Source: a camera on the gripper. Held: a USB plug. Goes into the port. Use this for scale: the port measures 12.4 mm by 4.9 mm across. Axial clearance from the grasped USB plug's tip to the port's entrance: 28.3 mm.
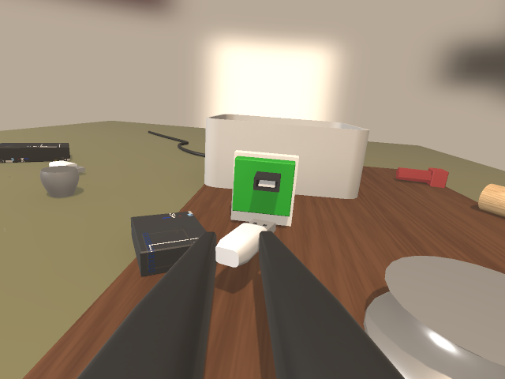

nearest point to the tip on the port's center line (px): (262, 199)
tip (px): (264, 224)
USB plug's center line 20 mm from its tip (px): (246, 240)
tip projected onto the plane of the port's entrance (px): (268, 206)
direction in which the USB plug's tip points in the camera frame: [0.45, -0.24, 0.86]
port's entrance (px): (266, 184)
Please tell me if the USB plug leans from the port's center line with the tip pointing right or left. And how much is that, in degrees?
20° right
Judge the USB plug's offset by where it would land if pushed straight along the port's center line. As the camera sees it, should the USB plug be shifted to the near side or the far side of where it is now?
the near side
